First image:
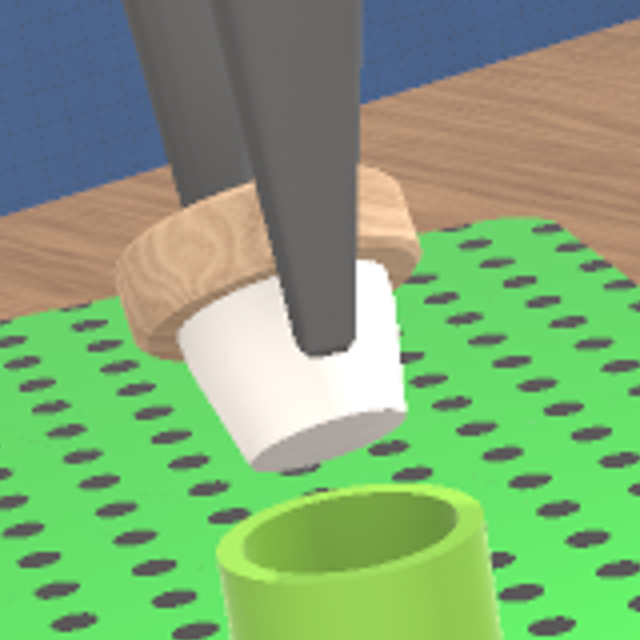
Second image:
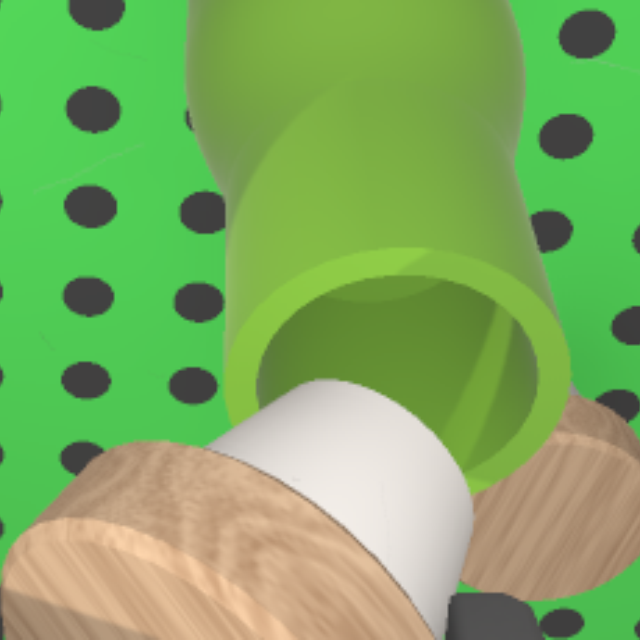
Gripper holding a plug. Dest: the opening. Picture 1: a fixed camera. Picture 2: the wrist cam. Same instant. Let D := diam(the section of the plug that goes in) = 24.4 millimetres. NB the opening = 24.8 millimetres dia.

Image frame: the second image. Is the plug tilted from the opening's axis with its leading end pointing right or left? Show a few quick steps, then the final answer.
Leading end at [370, 474]
10 mm back along its center line: [307, 560]
If it were straight, that would be at [381, 575]
The difference has a component of 71.6 px left
At about 13.13 px/mm, that's 71.6 / 13.13 = 5.5 mm
Its rear end leans asin(5.5 / 10) = 33° that way, so its leading end points right
=> Right

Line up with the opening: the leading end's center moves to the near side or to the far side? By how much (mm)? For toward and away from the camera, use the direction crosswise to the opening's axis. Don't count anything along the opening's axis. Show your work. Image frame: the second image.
The second image: leading end at [370, 474], opening at [397, 386]
The first image: leading end at [328, 440], opening at [350, 531]
Let g be the gap along the axis, d the offset away from the second image's camera, and s the offset to the right in the second image
s ≈ -3.2 mm
In the second image it looks 6.6 mm out along the axis: 0.69 g + 0.72 d + 0.01 s = 6.6
In the first image it looks 10.6 mm out along the axis: 0.94 g - 0.13 d - 0.31 s = 10.6
Solving: g = 10.1 mm, d = -0.5 mm
=> Far side, 0.5 mm
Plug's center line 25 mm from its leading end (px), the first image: [259, 240]
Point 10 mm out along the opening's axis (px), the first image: [337, 449]
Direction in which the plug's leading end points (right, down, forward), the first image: [0.34, 0.92, -0.20]
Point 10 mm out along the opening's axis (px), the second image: [409, 473]
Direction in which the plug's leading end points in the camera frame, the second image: [0.55, -0.41, 0.73]
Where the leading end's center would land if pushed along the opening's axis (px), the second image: [360, 386]
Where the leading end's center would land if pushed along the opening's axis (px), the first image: [341, 523]

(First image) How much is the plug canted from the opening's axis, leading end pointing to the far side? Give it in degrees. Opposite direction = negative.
-32
